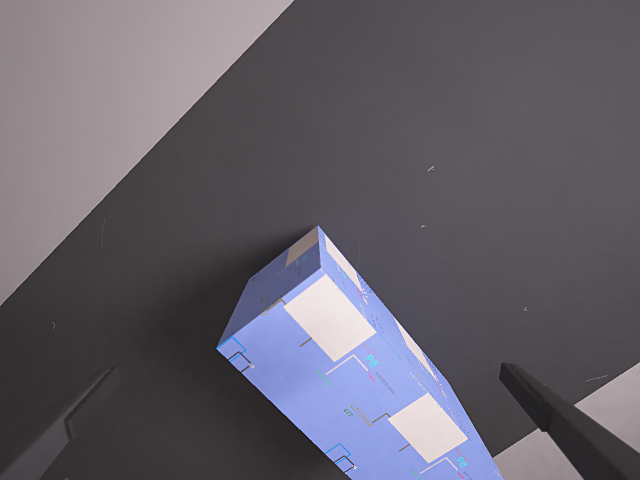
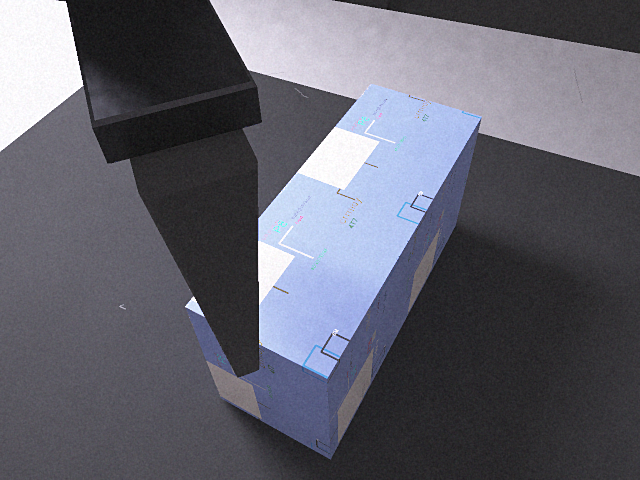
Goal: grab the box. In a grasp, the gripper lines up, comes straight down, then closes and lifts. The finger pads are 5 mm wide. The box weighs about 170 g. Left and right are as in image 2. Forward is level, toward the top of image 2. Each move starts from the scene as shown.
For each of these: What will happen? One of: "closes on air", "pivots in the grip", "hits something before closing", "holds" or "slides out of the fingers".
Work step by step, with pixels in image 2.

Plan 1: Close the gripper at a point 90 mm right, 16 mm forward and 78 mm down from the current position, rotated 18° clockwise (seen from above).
Open fingertips: (432, 215) and (485, 430)
Their height above the table: 47 mm
Way in: a finger hits the box at (434, 166).
Answer: hits something before closing

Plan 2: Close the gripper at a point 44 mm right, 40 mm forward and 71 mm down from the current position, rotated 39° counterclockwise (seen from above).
Open fingertips: (243, 212) and (456, 299)
Their height above the table: 54 mm
Way in: clear.
The fingers overlap it by 23 mm from their tips.
Width at the pads: 57 mm
Once gripped, the pads press on it head-on.
Weight: about 170 g
Center of mass: (352, 256), 11 mm horizontally from the middle of where it's gripped
The pads can hold that.
Answer: holds

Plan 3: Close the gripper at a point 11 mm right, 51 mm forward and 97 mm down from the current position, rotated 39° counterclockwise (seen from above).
Open fingertips: (187, 231) and (368, 312)
Their height above the table: 28 mm
Way in: a finger hits the box at (379, 240).
Answer: hits something before closing

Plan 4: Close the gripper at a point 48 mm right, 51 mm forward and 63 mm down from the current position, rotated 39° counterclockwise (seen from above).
Open fingertips: (251, 182) and (465, 265)
Their height above the table: 63 mm
Way in: clear.
The fingers overlap it by 15 mm from their tips.
Width at the pads: 57 mm
Once gripped, the pads press on it head-on.
Weight: about 170 g
Center of mass: (352, 256), 0 mm horizontally from the middle of where it's gripped
The pads can hold that.
Answer: holds

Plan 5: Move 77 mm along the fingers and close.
Open fingertips: (201, 249) and (274, 467)
Their height above the table: 48 mm
Way in: clear.
The fingers overlap it by 29 mm from their tips.
They meet a corner or a slope.
That's too steep for friction to hold.
Answer: slides out of the fingers

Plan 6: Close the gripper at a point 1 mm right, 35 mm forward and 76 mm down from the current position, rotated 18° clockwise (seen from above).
Open fingertips: (246, 185) and (238, 379)
Their height above the table: 50 mm
Way in: clear.
The fingers overlap it by 27 mm from their tips.
They meet a corner or a slope.
That's too steep for friction to hold.
Answer: slides out of the fingers

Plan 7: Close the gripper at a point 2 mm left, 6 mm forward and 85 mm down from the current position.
Open fingertips: (202, 250) and (271, 458)
Their height above the table: 41 mm
Way in: clear.
The fingers overlap it by 37 mm from their tips.
They meet a corner or a slope.
That's too steep for friction to hold.
Answer: slides out of the fingers

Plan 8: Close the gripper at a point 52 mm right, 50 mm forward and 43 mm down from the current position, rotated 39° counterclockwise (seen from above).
Open fingertips: (253, 150) and (483, 234)
Their height above the table: 83 mm
Way in: clear.
Between the pads: nothing. They close 6 mm short of it.
Answer: closes on air
